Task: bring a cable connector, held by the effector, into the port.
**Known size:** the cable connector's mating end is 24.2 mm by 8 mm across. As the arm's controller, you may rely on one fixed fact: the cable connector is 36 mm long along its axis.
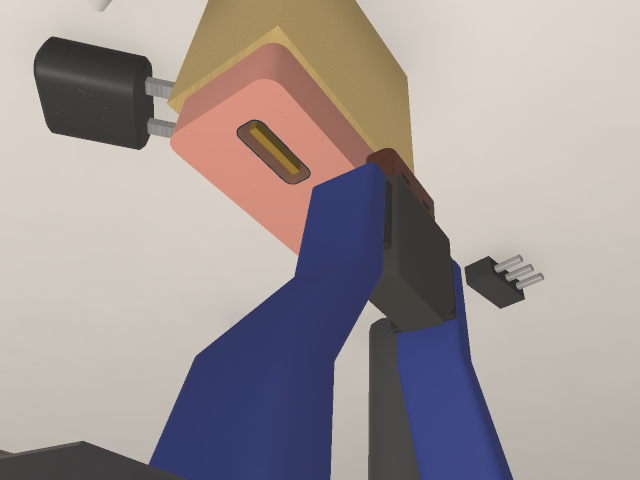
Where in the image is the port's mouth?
(274, 154)

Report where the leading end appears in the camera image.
(401, 181)

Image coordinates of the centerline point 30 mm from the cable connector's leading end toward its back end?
(401, 280)

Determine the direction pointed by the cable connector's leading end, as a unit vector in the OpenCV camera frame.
[0.09, -0.78, 0.62]

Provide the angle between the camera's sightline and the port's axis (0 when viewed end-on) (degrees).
42.3 degrees

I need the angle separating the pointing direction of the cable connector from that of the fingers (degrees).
0.0 degrees

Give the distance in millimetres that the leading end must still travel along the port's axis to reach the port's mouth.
15.7 mm

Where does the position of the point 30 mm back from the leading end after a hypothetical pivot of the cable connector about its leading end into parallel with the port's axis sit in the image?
(405, 279)

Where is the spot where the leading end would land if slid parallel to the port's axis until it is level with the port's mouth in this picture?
(399, 141)

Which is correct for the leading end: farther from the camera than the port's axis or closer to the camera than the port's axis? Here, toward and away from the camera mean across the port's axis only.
Closer

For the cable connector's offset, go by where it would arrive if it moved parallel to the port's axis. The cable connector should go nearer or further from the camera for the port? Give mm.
Further, 7.5 mm.

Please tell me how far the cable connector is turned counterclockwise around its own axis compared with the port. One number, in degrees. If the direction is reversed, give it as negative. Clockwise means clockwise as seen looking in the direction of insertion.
-0.9

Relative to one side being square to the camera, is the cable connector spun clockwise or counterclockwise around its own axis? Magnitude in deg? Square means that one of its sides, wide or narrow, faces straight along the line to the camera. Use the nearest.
Counterclockwise, 28.6 degrees
